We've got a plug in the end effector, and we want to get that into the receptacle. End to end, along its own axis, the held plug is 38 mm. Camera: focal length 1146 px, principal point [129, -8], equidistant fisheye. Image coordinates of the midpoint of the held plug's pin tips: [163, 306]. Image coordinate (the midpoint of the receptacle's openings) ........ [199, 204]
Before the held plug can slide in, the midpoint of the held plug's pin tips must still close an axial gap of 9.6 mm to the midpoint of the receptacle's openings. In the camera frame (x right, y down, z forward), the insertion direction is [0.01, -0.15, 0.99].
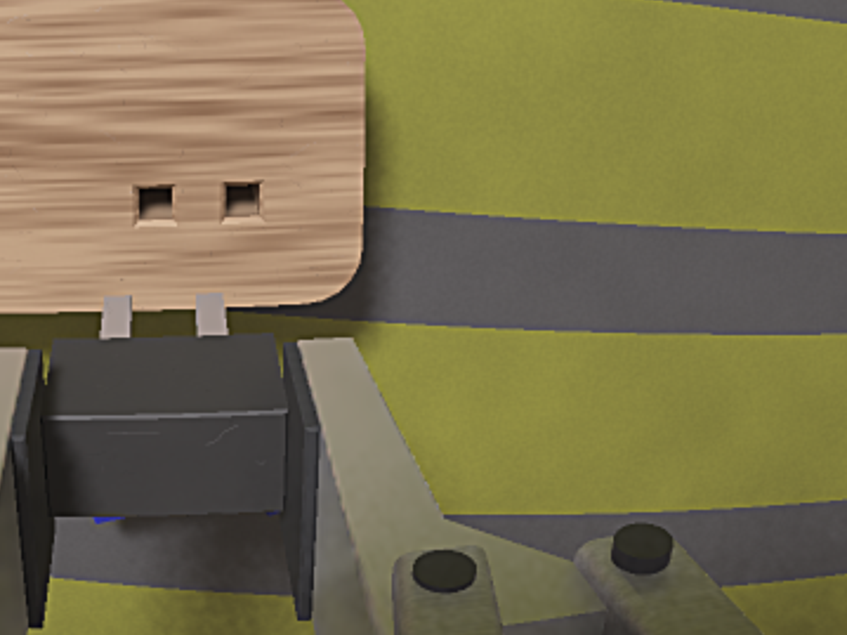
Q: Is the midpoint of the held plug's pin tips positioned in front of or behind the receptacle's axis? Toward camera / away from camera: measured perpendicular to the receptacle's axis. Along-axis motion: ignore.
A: behind

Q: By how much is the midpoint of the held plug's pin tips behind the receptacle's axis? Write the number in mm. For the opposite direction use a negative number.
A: 11

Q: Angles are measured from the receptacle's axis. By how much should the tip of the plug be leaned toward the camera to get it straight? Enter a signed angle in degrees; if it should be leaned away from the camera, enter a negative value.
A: -2°

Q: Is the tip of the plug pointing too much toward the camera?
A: Yes
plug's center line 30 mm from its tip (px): [165, 428]
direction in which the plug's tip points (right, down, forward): [0.02, -0.19, 0.98]
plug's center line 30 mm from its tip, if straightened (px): [167, 420]
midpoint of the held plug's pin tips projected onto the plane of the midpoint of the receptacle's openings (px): [162, 278]

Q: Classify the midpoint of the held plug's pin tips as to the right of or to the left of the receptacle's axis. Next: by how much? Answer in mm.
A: left, 6 mm
